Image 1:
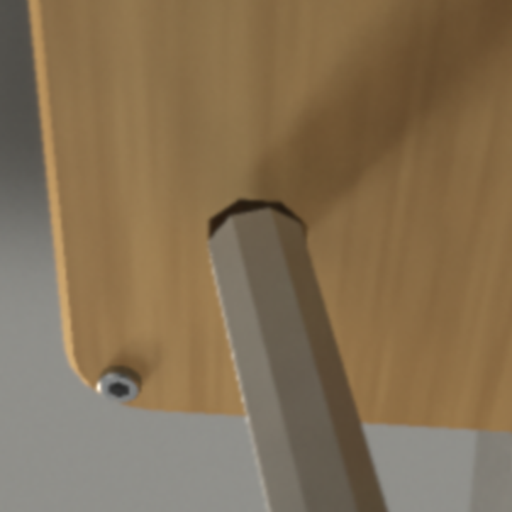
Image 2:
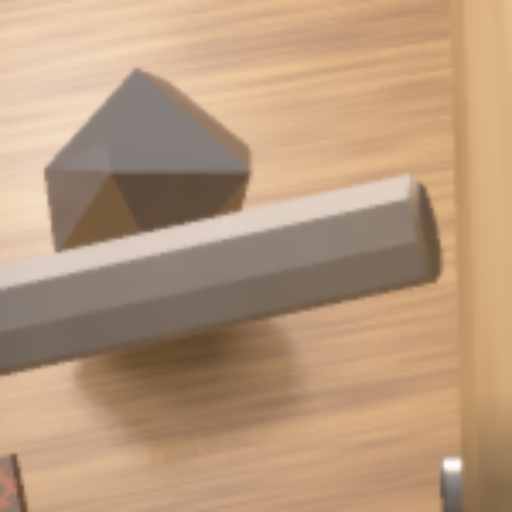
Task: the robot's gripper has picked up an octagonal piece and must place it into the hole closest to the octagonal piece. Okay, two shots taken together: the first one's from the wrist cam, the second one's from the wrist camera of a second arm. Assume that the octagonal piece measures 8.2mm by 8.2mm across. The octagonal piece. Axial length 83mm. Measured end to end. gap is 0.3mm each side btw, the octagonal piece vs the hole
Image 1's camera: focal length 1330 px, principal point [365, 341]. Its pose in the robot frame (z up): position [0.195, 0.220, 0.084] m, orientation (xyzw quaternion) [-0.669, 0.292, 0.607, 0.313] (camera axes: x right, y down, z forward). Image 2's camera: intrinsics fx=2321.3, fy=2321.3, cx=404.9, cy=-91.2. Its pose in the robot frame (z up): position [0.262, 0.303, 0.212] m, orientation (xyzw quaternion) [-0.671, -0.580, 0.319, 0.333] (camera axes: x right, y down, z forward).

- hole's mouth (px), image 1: [258, 237]
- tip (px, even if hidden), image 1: [255, 242]
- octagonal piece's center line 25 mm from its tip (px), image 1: [313, 460]
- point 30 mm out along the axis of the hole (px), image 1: [236, 508]
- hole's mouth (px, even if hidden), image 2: [457, 215]
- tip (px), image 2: [429, 226]
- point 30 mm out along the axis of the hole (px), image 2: [79, 227]
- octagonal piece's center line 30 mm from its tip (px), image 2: [69, 305]
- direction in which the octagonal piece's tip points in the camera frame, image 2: [0.96, -0.23, -0.14]
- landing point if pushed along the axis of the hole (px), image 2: [457, 226]
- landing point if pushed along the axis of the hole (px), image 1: [256, 225]
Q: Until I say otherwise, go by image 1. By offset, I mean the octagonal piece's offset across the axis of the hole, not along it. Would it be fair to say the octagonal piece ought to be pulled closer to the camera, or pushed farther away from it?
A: pushed
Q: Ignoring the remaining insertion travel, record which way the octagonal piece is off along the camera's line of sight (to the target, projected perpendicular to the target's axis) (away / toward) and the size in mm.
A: Toward, 1.4 mm
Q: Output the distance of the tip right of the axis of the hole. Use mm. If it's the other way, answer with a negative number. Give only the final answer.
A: -0.3
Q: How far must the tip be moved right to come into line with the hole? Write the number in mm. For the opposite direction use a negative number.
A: 0.3
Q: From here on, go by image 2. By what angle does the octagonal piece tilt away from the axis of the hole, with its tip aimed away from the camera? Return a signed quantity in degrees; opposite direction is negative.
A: -8
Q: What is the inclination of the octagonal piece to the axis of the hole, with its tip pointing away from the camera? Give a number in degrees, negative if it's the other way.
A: -8
